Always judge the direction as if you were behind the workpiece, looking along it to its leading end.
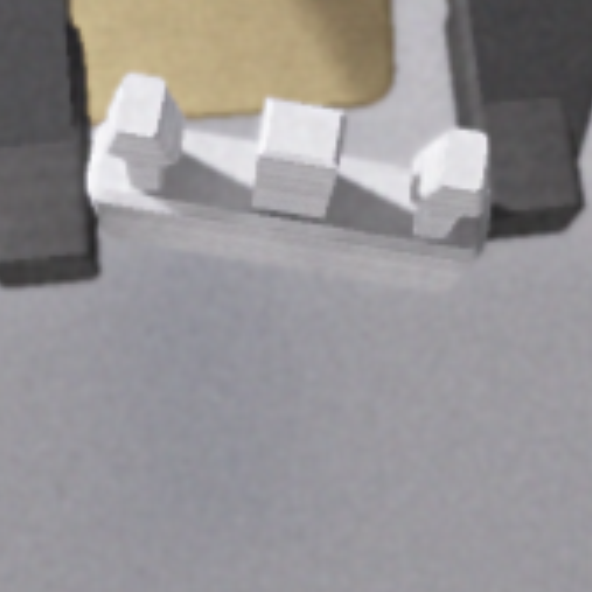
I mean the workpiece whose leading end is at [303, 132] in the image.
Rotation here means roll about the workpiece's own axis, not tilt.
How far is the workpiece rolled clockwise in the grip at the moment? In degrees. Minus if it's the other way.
-15
